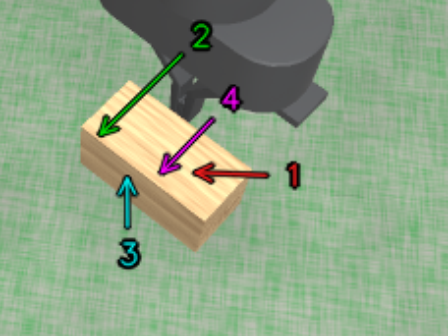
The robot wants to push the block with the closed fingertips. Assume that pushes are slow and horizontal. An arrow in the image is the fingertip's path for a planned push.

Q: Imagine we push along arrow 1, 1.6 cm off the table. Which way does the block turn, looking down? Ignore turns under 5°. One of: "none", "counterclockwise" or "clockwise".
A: clockwise
